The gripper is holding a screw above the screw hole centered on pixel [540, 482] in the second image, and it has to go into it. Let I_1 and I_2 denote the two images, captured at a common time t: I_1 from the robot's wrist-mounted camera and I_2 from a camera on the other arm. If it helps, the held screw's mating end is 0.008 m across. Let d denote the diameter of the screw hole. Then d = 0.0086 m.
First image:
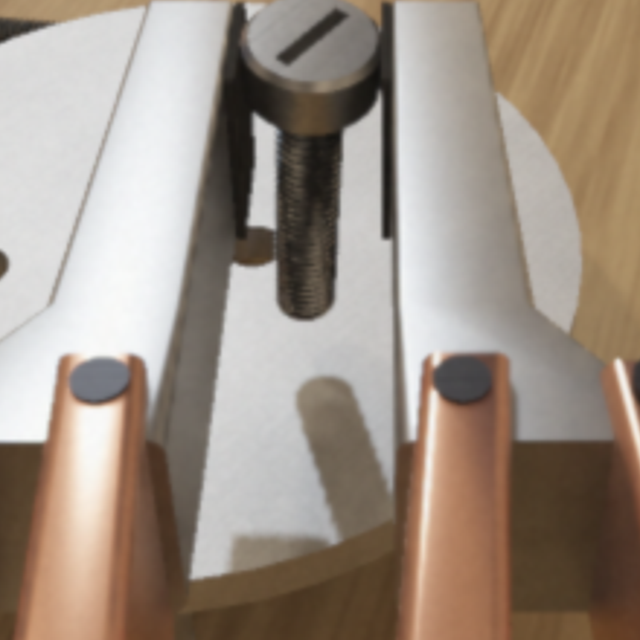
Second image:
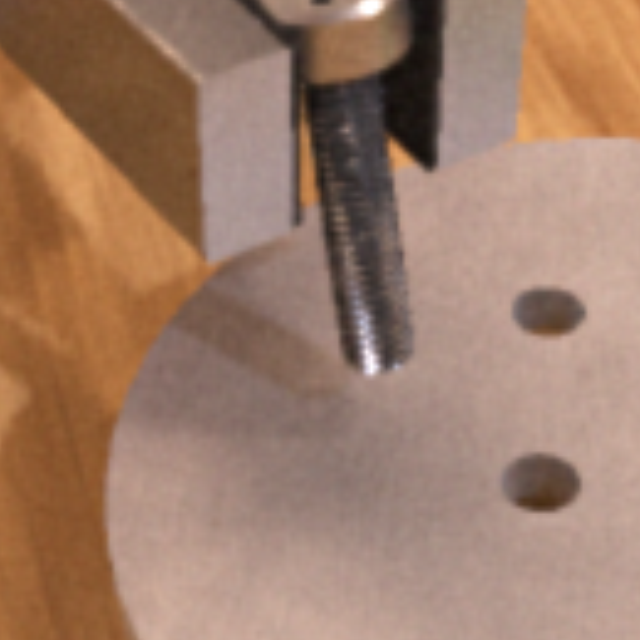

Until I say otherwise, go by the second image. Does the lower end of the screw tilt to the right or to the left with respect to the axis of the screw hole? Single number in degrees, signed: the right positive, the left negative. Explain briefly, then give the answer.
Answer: Lower end at (379, 353)
30 mm back along its center line: (345, 119)
If it were straight, that would be at (377, 130)
The difference has a component of 32.9 px to the left
At about 10.12 px/mm, that's 32.9 / 10.12 = 3.3 mm
Its back end leans asin(3.3 / 30) = 6° that way, so its lower end points to the right
Answer: 6

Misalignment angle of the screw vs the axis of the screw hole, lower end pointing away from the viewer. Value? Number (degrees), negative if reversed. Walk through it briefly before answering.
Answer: If it were straight, the screw would be seen about 47° from end-on
It's seen about 51° from end-on
Its back end leans 51 - 47 = 4° away from the viewer, so its lower end points toward the viewer
Answer: -4

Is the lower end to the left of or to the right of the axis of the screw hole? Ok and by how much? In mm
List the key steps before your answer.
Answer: Lower end at (379, 353), screw hole at (540, 482)
Gap along the axis ≈ 9.0 mm
Pushed straight in, it lands at (379, 413)
Its miss has a component of 162.6 px to the left
Scale that way ≈ 9.25 px/mm
Offset = 162.6 / 9.25 = 17.6 mm
Answer: 17.6 mm left

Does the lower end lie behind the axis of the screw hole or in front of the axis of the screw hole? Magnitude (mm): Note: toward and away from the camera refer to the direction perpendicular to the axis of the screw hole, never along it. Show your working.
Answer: The second image: lower end at (379, 353), screw hole at (540, 482)
The first image: lower end at (305, 298), screw hole at (253, 246)
Let g be the gap along the axis, d the offset away from the second image's camera, and s the offset to the right in the second image
s ≈ -17.6 mm
In the second image it looks 12.7 mm out along the axis: 0.69 g + 0.72 d + 0.04 s = 12.7
In the first image it looks -7.1 mm out along the axis: 0.71 g - 0.52 d + 0.48 s = -7.1
Solving: g = 9.1 mm, d = 9.9 mm
Answer: 9.9 mm behind
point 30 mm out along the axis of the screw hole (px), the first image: (242, 81)
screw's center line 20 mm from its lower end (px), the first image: (307, 197)
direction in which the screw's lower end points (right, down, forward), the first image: [-0.06, 0.72, 0.69]
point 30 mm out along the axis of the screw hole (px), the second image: (553, 270)
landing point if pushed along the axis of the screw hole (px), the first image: (306, 345)
